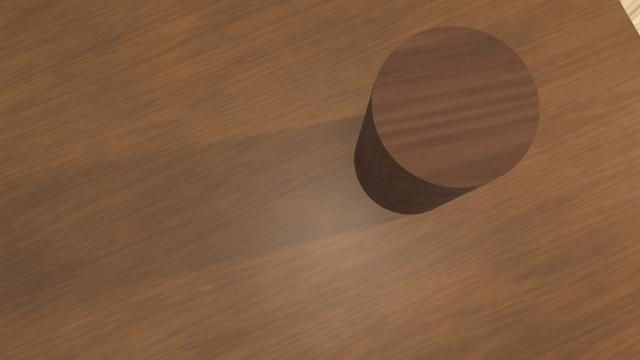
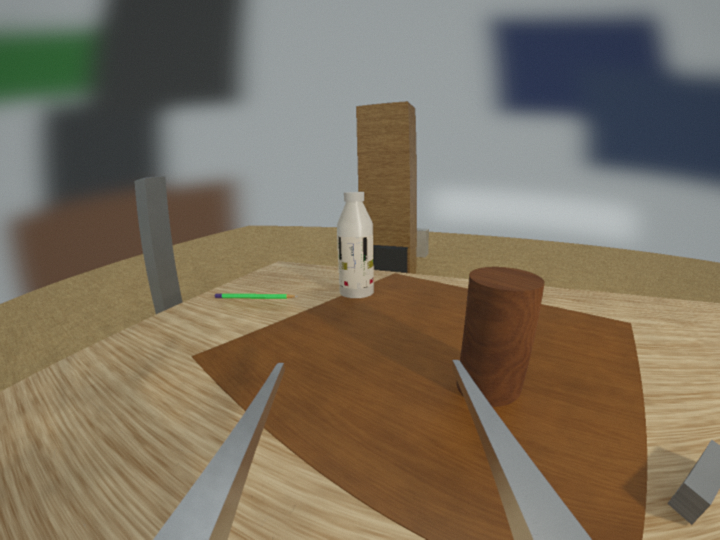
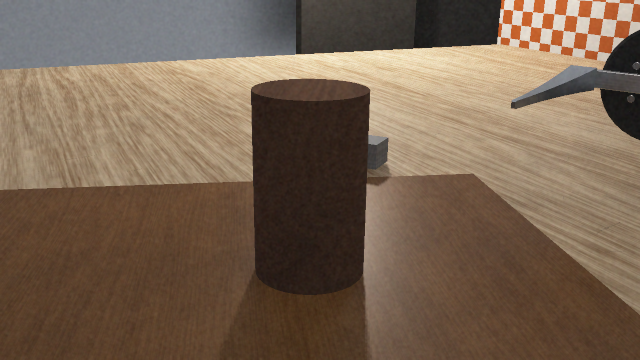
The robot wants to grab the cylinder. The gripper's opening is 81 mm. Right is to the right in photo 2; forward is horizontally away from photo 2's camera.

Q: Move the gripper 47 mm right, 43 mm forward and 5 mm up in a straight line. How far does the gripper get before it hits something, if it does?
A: All the way
